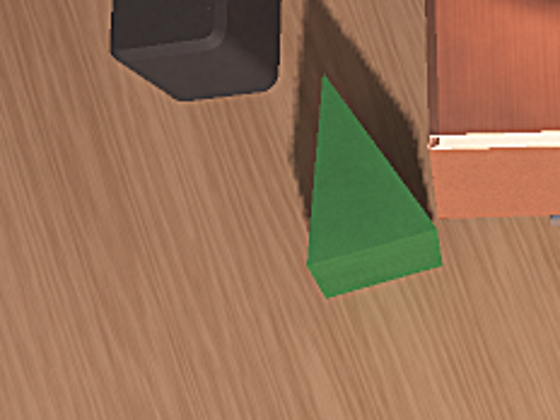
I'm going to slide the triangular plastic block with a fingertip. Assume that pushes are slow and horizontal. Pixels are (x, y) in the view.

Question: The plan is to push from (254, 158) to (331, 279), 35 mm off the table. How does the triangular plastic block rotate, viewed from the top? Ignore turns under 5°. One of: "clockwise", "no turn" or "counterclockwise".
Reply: counterclockwise

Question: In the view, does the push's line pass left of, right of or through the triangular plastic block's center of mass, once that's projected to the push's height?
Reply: Left of it

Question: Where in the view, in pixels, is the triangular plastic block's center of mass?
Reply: (362, 209)

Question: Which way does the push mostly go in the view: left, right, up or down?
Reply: down
